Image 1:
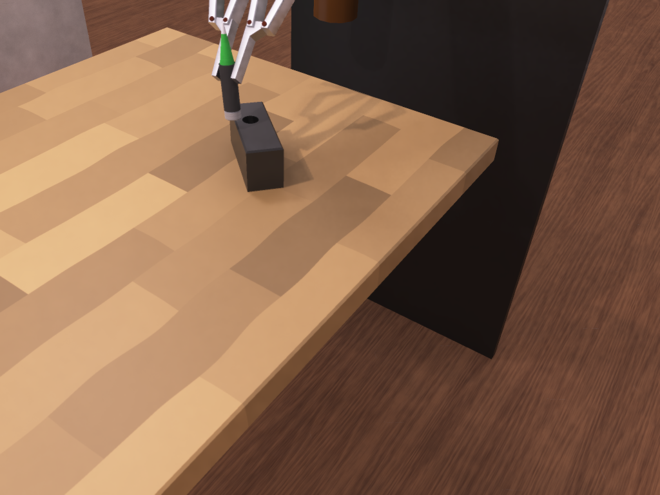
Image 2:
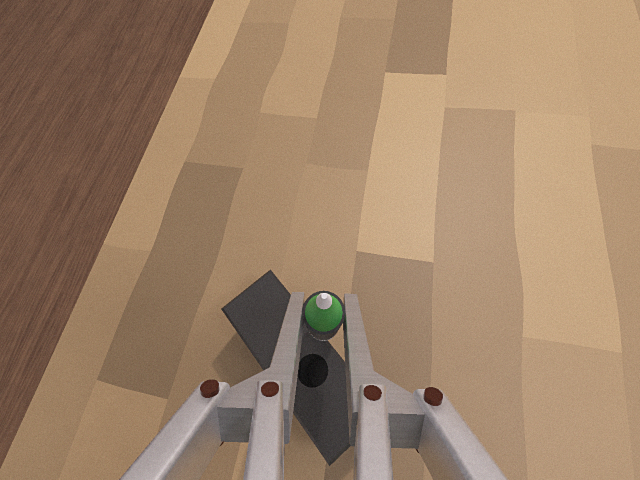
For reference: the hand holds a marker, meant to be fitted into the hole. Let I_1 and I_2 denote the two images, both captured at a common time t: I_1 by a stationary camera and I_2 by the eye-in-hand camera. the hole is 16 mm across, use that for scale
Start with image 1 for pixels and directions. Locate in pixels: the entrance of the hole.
(250, 119)
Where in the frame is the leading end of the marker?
(233, 118)
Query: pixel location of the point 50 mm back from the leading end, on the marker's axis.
(227, 65)
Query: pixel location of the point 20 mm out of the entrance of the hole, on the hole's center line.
(249, 100)
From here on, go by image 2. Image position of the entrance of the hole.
(312, 370)
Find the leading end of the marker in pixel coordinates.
(323, 324)
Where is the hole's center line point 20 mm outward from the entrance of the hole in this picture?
(306, 368)
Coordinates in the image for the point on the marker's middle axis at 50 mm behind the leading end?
(323, 312)
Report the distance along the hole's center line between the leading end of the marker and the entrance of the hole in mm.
9.8 mm
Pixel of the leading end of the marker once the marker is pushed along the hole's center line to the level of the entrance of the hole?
(325, 328)
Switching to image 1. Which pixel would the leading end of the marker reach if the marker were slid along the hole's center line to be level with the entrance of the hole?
(233, 127)
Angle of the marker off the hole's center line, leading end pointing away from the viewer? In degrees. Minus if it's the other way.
-7.1
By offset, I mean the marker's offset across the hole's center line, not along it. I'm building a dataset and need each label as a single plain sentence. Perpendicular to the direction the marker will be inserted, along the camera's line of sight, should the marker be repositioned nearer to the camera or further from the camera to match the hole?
It should be repositioned further from the camera.
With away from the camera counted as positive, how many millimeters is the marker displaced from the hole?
-14.5 mm
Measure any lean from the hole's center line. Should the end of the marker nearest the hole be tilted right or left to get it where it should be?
left
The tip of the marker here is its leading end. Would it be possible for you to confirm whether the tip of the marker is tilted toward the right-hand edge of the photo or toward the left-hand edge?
It is tilted toward the right-hand edge.
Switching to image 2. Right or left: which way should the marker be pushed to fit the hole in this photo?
It should be pushed to the left.
